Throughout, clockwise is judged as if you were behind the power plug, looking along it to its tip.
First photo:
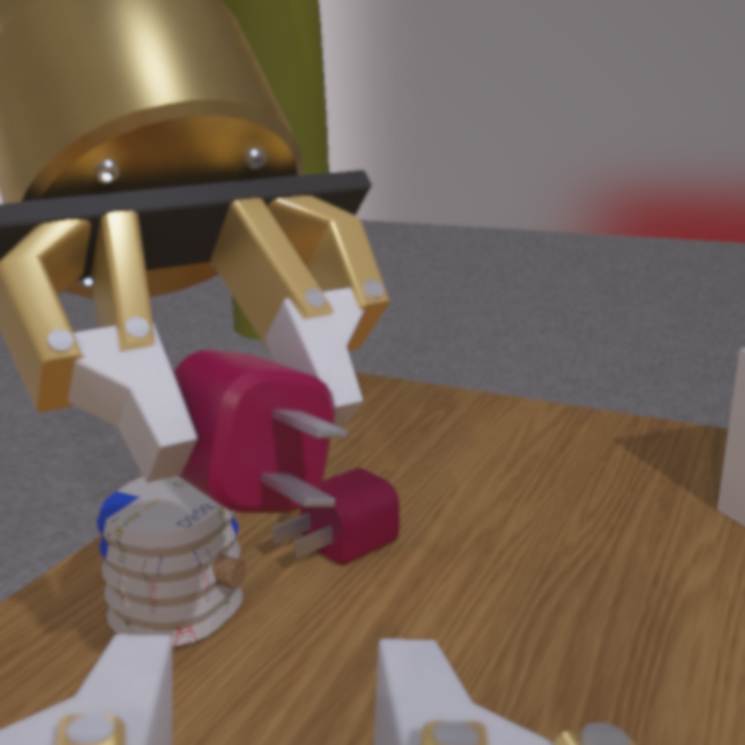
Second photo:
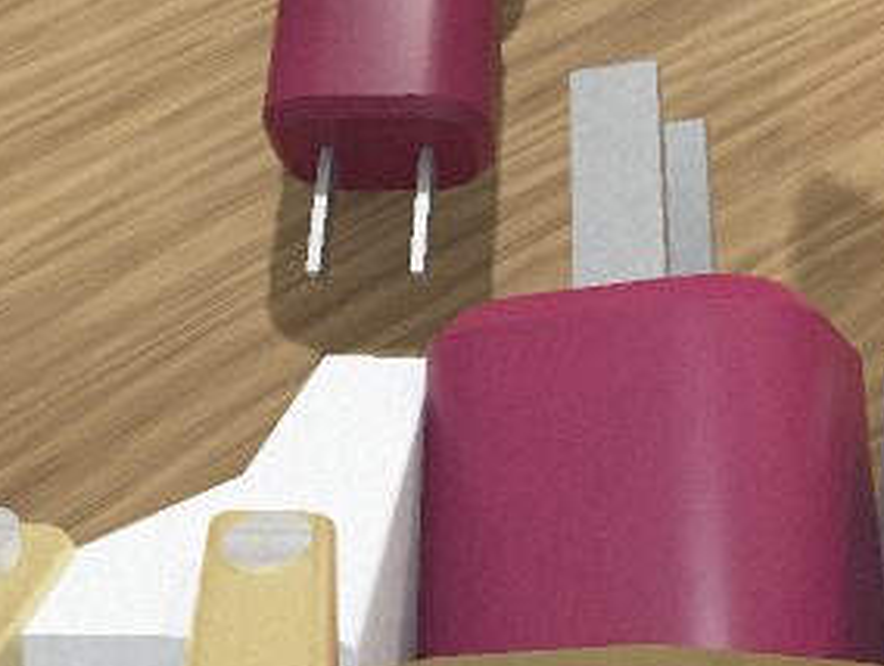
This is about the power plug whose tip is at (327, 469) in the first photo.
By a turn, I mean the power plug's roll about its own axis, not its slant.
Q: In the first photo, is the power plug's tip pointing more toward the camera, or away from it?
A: toward

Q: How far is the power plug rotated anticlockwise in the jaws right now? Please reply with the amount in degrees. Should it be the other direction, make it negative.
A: 17
